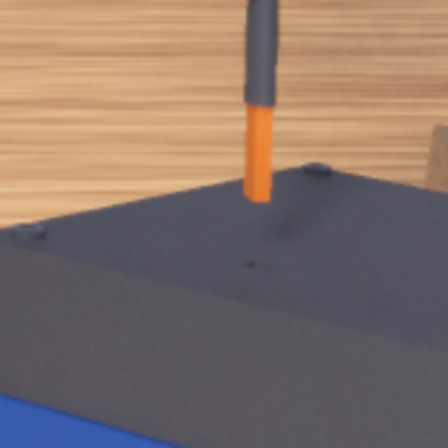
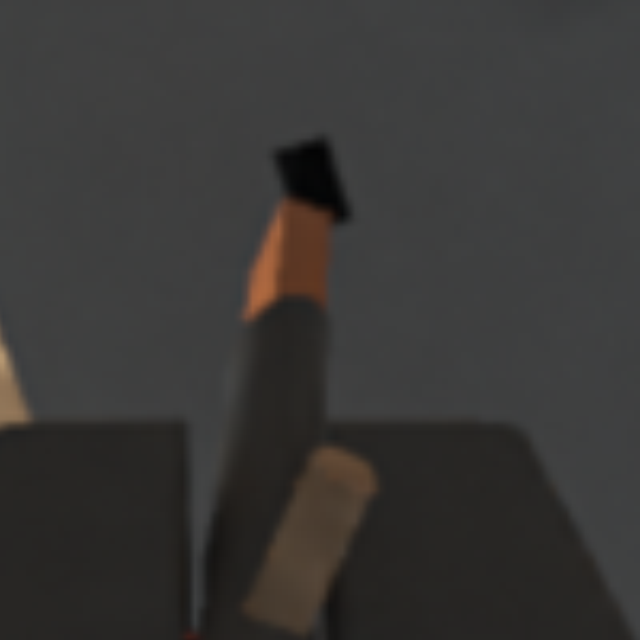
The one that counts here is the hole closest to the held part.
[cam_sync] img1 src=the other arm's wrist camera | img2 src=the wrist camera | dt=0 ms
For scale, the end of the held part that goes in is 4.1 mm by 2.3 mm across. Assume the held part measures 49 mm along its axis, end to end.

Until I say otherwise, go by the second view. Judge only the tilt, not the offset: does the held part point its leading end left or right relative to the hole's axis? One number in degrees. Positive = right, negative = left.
2.3
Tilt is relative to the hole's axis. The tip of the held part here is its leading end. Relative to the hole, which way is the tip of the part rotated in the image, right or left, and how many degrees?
Right, 2.3 degrees
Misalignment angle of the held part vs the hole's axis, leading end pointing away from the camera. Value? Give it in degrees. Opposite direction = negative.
-0.1
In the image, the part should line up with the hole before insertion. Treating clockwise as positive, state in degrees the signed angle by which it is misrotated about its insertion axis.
+37.8°
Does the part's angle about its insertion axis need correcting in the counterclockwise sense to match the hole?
Yes.
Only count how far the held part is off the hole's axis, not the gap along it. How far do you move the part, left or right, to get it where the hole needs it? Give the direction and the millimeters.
1.0 mm right
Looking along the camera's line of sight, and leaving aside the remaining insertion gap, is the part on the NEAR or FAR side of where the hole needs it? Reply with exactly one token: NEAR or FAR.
NEAR
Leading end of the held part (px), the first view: (256, 198)
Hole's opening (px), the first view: (262, 266)
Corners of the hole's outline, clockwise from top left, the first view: (241, 264), (253, 261), (282, 268), (270, 271)
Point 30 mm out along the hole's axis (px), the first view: (277, 31)
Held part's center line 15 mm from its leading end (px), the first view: (260, 80)
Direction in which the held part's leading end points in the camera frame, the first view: [-0.06, 0.89, 0.45]
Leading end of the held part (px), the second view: (291, 243)
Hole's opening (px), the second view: (312, 185)
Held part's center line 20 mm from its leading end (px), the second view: (272, 444)
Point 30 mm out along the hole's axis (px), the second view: (320, 472)
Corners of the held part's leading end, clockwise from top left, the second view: (284, 196), (331, 214), (299, 290), (252, 272)
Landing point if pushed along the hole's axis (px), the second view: (291, 171)
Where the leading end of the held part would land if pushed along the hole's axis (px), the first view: (252, 266)
